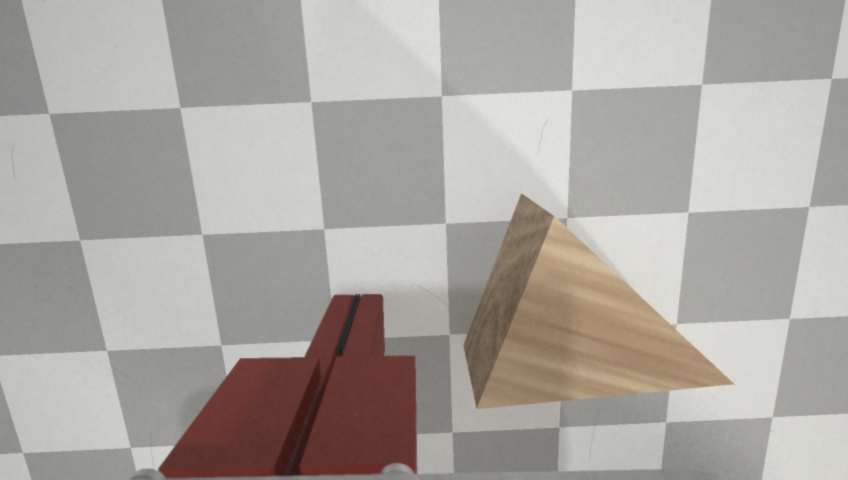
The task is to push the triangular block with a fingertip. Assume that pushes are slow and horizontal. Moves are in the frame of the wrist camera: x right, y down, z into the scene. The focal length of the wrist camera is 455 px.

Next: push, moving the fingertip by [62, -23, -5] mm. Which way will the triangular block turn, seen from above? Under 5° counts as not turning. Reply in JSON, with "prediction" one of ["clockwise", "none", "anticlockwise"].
{"prediction": "clockwise"}
